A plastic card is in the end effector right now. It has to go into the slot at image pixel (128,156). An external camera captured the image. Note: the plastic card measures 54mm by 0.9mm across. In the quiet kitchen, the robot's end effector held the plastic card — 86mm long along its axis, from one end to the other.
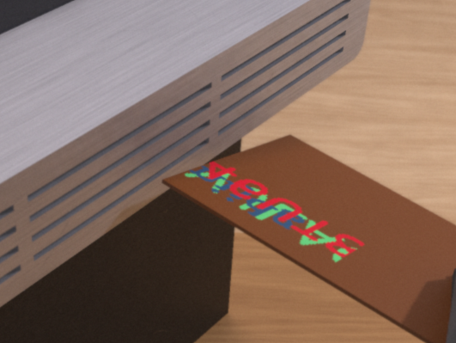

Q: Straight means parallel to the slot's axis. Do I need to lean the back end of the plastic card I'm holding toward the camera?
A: Yes.
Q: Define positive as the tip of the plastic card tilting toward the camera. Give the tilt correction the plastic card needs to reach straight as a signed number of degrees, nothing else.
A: -2
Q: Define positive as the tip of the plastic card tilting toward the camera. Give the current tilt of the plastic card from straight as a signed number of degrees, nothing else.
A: 2
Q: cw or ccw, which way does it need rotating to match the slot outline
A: ccw
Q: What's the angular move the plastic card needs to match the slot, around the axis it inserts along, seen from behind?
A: 16 degrees counterclockwise
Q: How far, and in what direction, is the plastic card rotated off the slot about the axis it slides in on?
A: 16 degrees clockwise
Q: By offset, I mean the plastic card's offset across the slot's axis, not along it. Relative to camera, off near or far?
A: Far
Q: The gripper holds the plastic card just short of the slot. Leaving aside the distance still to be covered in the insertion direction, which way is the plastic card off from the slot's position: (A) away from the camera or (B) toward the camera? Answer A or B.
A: A
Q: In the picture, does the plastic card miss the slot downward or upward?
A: It misses upward in the picture.
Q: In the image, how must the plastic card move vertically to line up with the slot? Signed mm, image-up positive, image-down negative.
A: -10.6 mm
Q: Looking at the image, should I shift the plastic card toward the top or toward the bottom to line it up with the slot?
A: Shift it toward the bottom of the image.
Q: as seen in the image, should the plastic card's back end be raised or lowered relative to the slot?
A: it should be raised.
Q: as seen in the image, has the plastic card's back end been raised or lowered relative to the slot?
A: it's been lowered.
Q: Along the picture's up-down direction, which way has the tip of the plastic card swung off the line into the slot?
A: Upward
